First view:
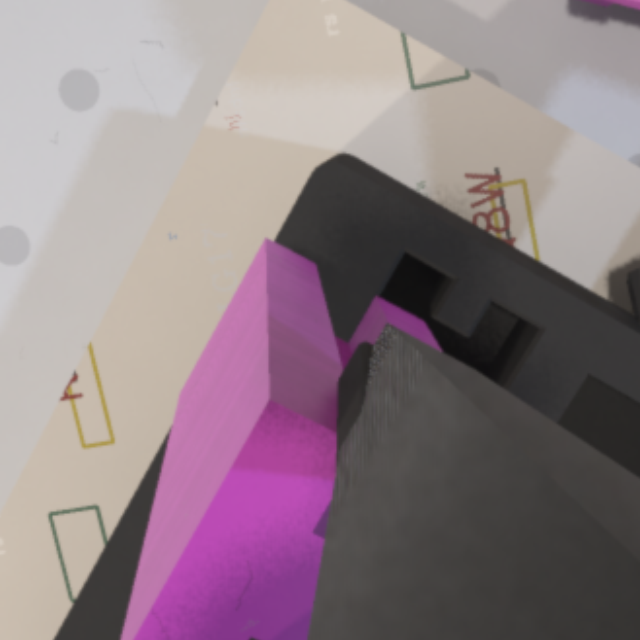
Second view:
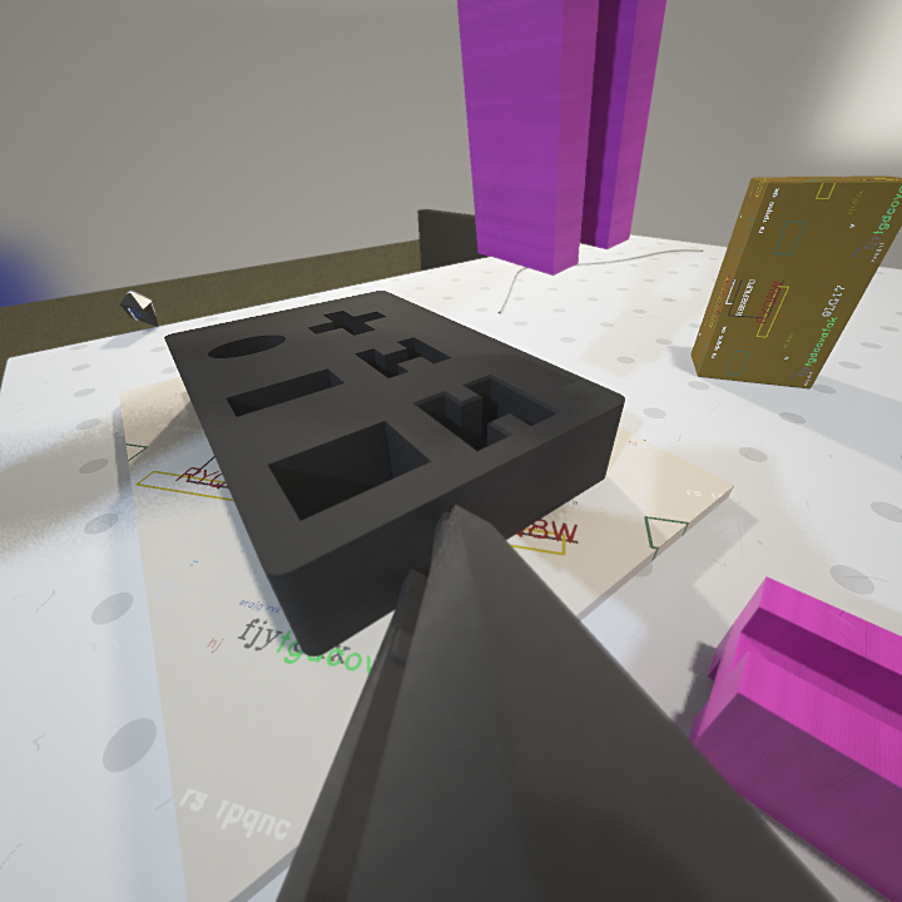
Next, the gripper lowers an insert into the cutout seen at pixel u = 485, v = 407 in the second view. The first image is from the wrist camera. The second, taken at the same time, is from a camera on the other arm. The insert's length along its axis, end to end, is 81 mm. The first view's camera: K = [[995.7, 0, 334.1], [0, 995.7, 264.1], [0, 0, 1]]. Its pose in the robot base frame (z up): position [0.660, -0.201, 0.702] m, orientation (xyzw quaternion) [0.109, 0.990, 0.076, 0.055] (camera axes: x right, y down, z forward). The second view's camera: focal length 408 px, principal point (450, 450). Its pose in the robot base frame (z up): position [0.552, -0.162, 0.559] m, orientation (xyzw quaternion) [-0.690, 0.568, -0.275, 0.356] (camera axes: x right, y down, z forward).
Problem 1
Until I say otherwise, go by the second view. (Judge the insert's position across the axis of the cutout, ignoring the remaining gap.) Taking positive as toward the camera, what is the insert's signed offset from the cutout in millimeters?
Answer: -19.2 mm
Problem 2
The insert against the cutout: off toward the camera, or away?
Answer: away
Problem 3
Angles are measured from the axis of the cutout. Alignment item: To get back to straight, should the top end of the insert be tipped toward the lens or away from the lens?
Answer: The top end should be tipped 8° away from the lens.
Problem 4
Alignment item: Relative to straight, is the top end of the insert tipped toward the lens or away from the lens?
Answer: The top end is tipped 8° toward the lens.
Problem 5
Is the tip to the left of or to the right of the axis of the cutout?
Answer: right
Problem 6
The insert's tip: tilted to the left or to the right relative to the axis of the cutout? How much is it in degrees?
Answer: 5° right
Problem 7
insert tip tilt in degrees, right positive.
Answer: 5
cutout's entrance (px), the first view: (433, 356)
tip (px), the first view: (302, 357)
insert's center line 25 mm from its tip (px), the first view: (308, 406)
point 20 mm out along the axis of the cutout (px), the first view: (433, 381)
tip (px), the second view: (551, 246)
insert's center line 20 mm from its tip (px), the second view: (553, 167)
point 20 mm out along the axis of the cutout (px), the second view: (486, 351)
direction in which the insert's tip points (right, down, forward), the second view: [0.13, 0.71, 0.69]
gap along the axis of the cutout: 45.9 mm
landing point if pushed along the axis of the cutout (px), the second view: (536, 383)
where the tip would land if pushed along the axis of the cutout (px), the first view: (328, 304)
